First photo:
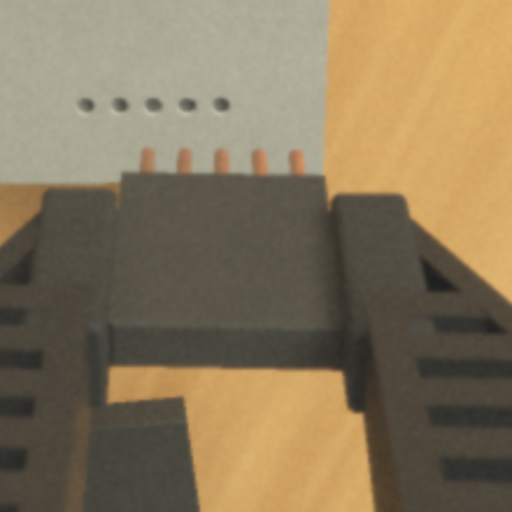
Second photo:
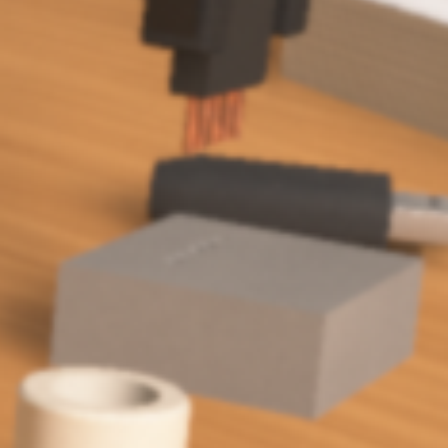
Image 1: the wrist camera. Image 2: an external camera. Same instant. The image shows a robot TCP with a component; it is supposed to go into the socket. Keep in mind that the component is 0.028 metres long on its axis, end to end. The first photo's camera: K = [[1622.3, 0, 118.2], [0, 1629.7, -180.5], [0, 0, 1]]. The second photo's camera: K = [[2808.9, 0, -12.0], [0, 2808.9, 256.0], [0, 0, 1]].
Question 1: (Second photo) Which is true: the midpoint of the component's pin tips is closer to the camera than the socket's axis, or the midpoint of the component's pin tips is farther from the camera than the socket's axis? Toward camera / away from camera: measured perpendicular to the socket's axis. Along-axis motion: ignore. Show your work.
The second photo: tip at [211, 144], socket at [195, 249]
The first photo: tip at [221, 154], socket at [153, 106]
Let g be the gap along the axis, d the offset away from the second photo's camera, and s the offset to the right in the second photo
s ≈ 0.6 mm
In the second photo it looks 11.9 mm out along the axis: 0.97 g + 0.22 d = 11.9
In the first photo it looks 6.5 mm across the axis (right is positive): -0.93 d - 0.36 s = 6.5
Solving: g = 13.9 mm, d = -7.2 mm
Final answer: closer

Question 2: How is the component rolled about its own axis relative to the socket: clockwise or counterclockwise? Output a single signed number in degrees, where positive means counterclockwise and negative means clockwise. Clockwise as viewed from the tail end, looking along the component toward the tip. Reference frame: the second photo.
0

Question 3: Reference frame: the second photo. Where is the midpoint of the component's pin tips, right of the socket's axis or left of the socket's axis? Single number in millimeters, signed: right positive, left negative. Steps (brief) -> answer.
Tip at [211, 144], socket at [195, 249]
Gap along the axis ≈ 13.9 mm
Pushed straight in, it lands at [199, 264]
Its miss has a component of 5.0 px right
Scale that way ≈ 8.74 px/mm
Offset = 5.0 / 8.74 = 0.6 mm
Final answer: +0.6

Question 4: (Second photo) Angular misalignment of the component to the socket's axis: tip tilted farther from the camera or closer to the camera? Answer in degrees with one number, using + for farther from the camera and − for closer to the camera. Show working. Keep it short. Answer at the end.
If it were straight, the component would be seen about 79° from end-on
It's seen about 81° from end-on
Its tail end leans 81 - 79 = 2° farther from the camera, so its tip points closer to the camera
Final answer: -2

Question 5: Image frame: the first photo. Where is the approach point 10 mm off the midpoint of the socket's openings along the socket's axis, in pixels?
[153, 160]

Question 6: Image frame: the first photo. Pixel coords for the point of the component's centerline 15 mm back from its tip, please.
[223, 250]

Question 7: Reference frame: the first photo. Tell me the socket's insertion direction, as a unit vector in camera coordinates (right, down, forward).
[0.02, -0.36, 0.93]

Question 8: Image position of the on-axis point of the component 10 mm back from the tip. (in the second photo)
[221, 56]

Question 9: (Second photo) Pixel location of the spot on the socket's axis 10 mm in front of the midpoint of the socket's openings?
[204, 165]

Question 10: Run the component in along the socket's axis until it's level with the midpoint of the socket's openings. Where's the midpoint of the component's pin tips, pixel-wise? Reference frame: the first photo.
[216, 79]
